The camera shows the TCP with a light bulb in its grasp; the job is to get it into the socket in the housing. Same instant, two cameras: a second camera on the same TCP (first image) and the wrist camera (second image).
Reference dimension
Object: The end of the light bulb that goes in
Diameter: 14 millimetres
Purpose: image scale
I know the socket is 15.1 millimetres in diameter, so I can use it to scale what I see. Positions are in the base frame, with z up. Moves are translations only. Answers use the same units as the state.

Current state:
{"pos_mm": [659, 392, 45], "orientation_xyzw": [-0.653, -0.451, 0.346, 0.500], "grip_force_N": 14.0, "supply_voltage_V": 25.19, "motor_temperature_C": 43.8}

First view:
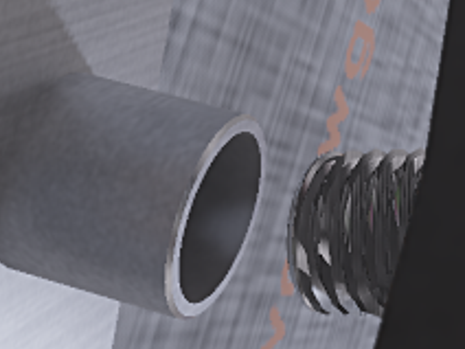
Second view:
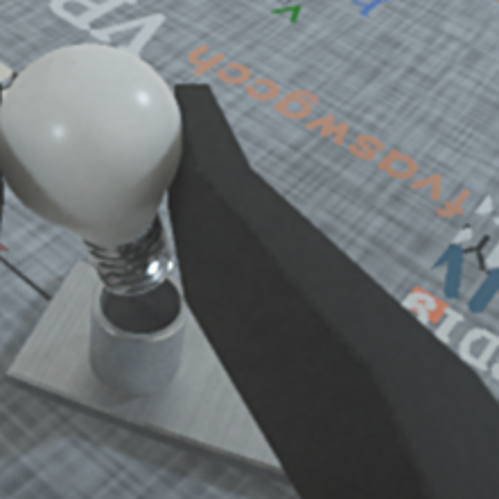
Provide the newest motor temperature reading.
43.8 C
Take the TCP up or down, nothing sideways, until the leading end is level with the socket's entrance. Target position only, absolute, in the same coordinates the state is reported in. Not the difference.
[659, 392, 35]
